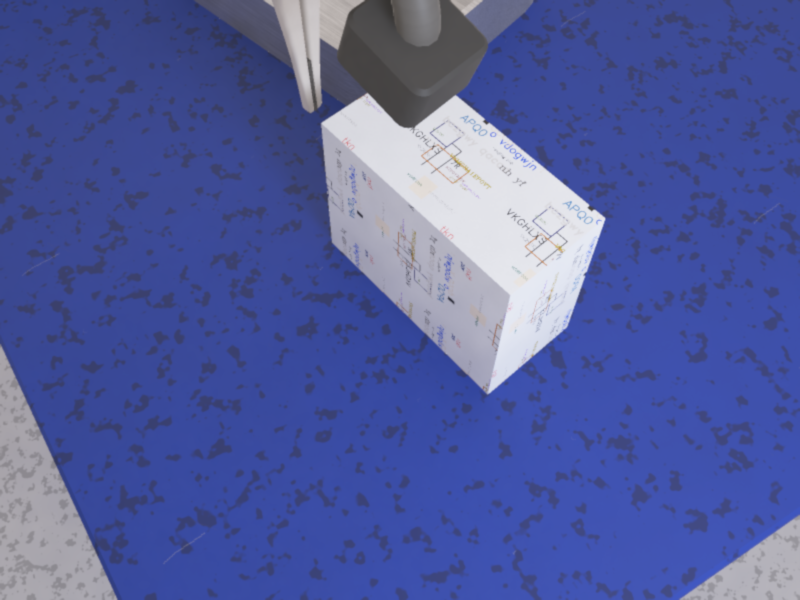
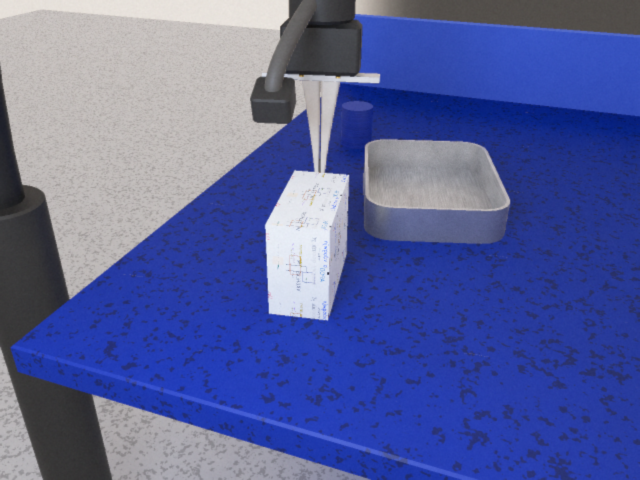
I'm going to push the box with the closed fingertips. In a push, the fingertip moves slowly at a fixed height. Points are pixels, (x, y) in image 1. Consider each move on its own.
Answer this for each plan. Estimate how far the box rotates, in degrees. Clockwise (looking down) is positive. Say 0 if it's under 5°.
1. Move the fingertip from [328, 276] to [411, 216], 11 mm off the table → 35
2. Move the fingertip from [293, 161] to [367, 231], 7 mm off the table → 0
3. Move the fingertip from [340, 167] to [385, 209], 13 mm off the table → 0
